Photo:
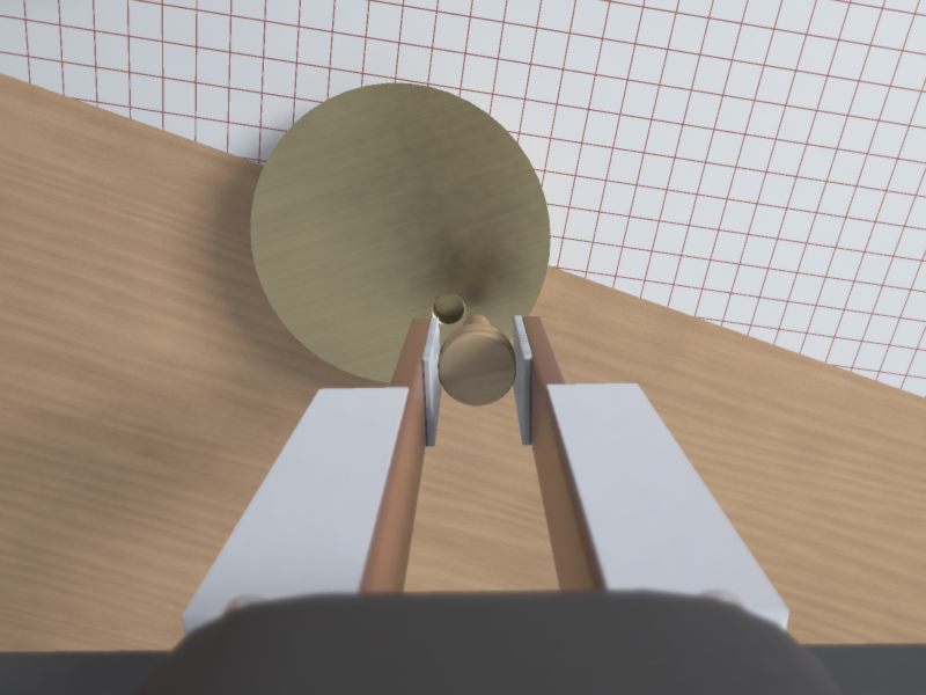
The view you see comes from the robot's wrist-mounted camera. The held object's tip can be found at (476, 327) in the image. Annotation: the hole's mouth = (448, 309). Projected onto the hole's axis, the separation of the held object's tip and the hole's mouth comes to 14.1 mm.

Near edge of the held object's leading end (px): (476, 316)
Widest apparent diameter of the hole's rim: 31 px
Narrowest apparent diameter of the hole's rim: 30 px
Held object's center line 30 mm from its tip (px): (477, 366)
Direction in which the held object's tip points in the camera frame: [0.01, -0.32, 0.95]
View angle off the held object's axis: 17°
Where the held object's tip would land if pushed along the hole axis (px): (475, 313)
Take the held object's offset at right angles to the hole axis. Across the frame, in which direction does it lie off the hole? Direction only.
right
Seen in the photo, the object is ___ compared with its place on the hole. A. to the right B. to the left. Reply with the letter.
A
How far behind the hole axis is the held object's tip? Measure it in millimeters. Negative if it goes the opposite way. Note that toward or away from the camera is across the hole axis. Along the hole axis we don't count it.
1.0
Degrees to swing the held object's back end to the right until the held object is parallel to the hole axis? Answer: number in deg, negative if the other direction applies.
1
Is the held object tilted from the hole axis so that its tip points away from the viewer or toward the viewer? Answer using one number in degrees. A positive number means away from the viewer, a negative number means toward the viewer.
0
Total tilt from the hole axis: 1°
